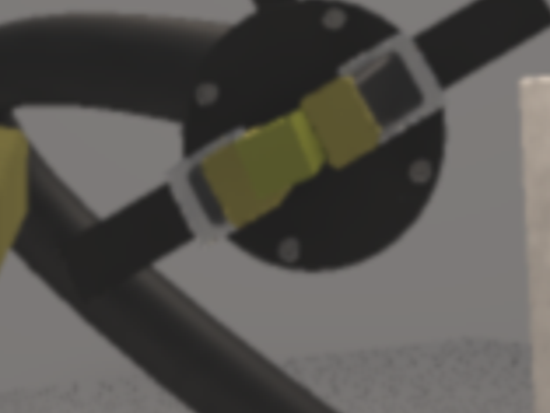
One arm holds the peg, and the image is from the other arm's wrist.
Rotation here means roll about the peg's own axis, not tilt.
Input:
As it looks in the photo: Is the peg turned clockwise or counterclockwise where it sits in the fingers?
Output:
Clockwise
